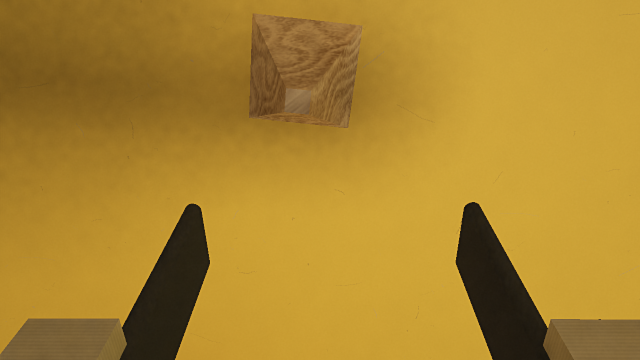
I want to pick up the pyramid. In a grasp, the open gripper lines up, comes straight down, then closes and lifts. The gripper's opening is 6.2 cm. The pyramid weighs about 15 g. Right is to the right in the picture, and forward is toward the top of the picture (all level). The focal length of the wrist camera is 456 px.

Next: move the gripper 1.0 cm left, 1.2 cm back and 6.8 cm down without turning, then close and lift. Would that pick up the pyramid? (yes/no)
no

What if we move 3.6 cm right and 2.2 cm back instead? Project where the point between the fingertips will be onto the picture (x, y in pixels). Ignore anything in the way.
(466, 305)

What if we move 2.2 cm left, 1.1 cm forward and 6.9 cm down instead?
(270, 101)

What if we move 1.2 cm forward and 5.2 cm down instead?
(331, 116)

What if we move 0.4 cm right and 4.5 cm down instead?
(343, 158)

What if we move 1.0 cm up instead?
(331, 261)

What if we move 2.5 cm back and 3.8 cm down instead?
(330, 233)

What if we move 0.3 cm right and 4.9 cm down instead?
(339, 152)
